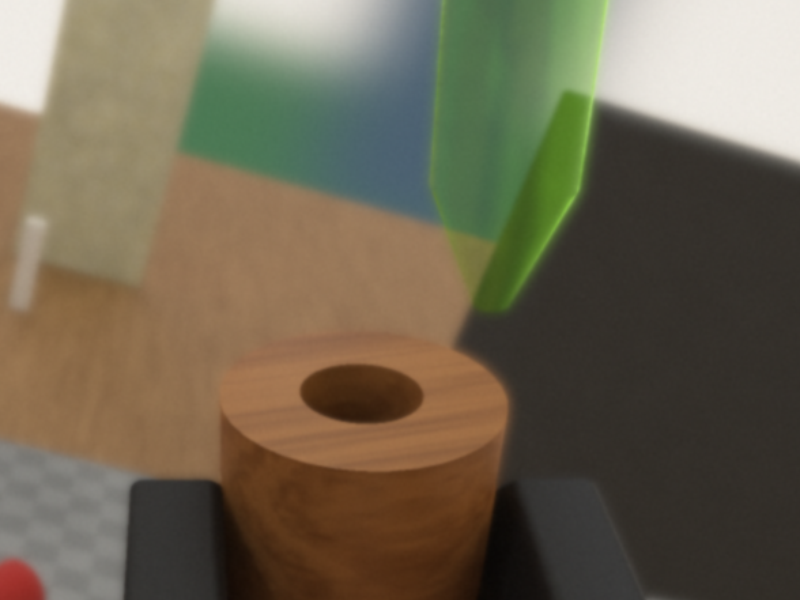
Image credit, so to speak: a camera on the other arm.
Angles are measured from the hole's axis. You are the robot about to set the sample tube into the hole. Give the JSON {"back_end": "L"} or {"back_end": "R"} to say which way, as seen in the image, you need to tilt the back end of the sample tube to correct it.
{"back_end": "R"}
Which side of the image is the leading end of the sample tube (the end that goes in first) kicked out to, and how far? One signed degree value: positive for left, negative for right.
-1.9°
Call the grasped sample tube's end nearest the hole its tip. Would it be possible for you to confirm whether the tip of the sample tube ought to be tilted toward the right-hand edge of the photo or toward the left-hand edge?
It ought to be tilted toward the left-hand edge.
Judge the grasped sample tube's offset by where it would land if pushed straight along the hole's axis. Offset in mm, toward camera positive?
7 mm
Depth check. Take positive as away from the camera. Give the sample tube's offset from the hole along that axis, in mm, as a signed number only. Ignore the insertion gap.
-7
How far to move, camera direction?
7 mm away from the camera.
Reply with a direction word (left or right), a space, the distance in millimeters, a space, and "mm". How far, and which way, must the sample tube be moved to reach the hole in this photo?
left 8 mm
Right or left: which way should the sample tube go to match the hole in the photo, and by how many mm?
Left, 8 mm
